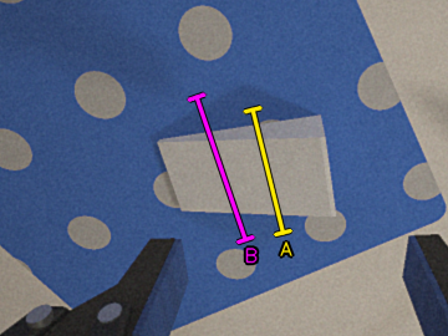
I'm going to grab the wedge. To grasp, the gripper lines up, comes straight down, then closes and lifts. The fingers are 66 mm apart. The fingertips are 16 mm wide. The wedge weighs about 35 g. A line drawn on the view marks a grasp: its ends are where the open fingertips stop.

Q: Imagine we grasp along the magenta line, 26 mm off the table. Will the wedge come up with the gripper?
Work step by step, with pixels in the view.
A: Open fingertips: (196, 97) and (245, 239)
Way in: clear.
Between the pads: nothing. They close 11 mm short of it.
Answer: No
